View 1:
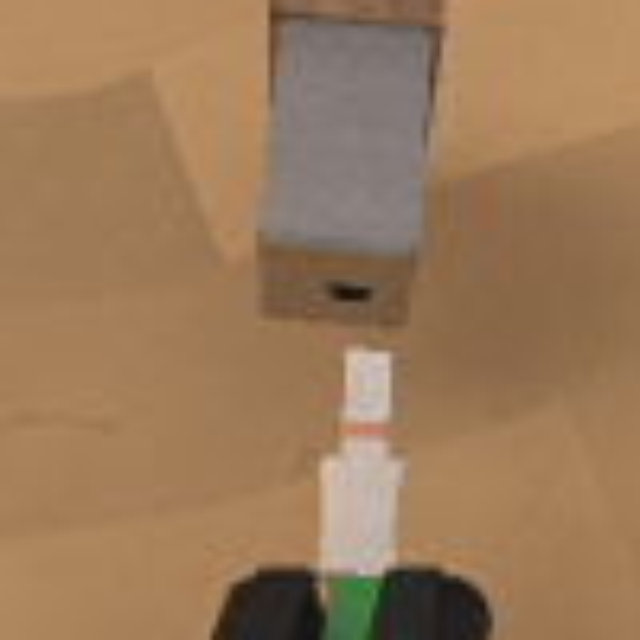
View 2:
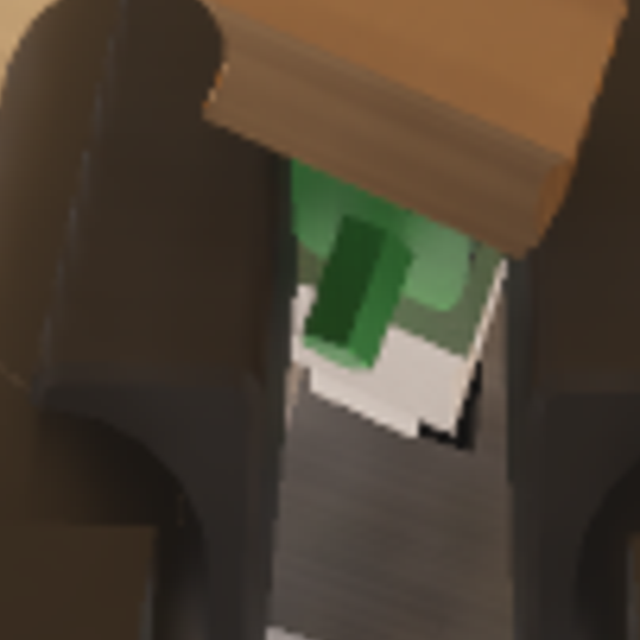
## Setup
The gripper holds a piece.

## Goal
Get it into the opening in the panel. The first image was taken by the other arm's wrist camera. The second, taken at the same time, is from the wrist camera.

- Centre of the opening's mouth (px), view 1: [349, 293]
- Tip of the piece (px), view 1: [367, 354]
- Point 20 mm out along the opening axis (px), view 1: [339, 412]
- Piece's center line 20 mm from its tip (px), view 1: [360, 484]
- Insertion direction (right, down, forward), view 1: [0.10, -0.92, 0.39]
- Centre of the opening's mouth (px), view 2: [429, 391]
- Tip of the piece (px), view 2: [376, 375]
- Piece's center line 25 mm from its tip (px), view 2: [390, 269]
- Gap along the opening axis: 10 mm
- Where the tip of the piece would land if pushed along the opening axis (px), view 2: [375, 378]
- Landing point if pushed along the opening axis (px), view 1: [372, 294]
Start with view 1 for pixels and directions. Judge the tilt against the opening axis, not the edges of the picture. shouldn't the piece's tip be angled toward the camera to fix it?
no
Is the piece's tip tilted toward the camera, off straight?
Yes.
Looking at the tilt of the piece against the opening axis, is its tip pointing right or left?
Left
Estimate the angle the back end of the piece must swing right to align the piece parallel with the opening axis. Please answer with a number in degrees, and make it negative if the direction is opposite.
-2
